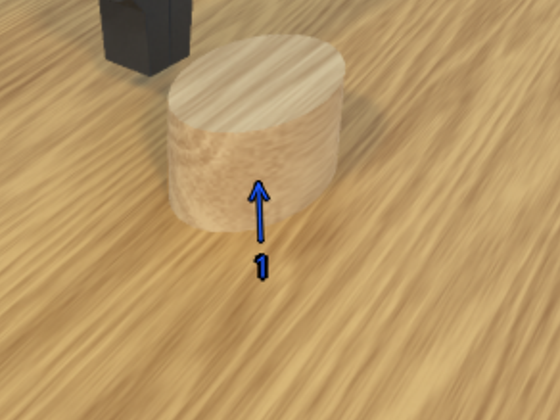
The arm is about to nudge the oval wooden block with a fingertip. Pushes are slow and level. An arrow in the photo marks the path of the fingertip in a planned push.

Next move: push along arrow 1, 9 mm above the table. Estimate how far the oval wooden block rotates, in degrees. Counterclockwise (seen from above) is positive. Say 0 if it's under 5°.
0
